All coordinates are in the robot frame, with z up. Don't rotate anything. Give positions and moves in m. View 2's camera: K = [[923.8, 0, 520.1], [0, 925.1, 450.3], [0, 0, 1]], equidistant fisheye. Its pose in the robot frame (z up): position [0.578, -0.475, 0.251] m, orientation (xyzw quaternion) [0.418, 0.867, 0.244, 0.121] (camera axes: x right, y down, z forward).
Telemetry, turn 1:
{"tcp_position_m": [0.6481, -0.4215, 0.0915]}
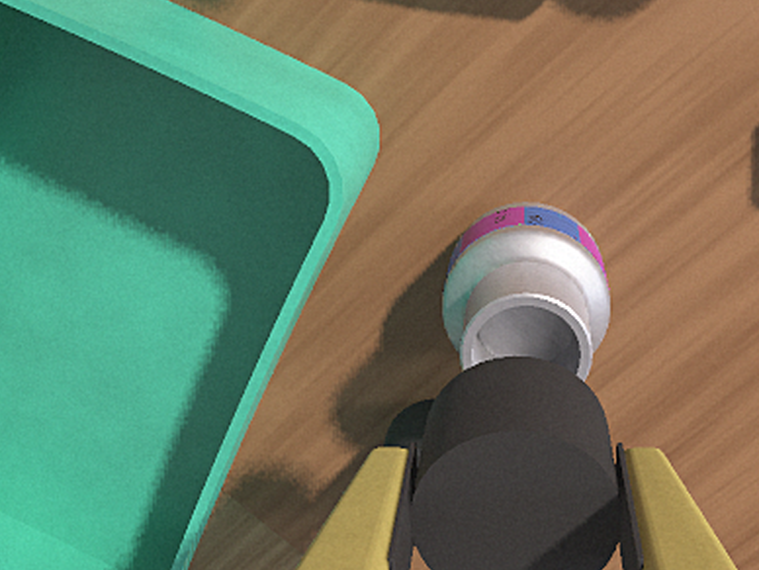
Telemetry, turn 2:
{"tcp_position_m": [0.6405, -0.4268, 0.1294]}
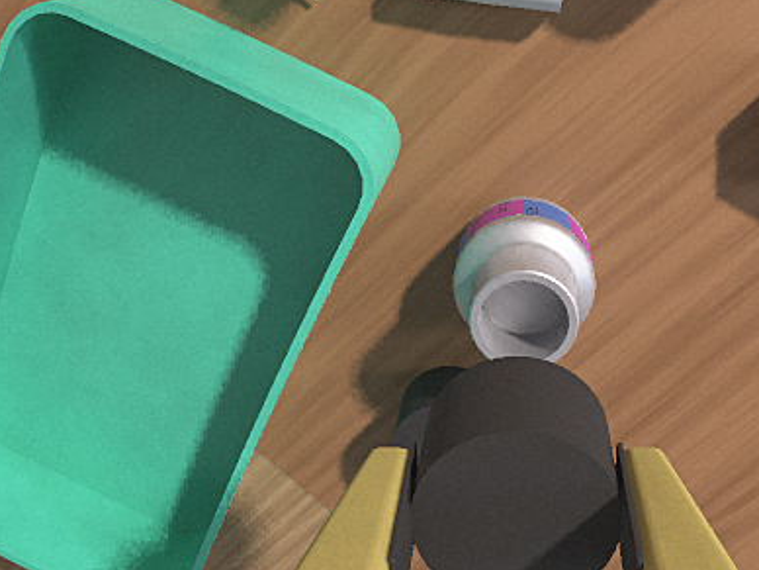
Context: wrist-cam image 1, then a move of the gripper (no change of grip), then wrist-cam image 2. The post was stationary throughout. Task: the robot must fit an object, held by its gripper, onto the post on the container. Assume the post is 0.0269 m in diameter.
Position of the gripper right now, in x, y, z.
[0.6405, -0.4268, 0.1294]

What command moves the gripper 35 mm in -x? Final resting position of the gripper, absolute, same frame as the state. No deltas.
[0.6055, -0.4268, 0.1294]
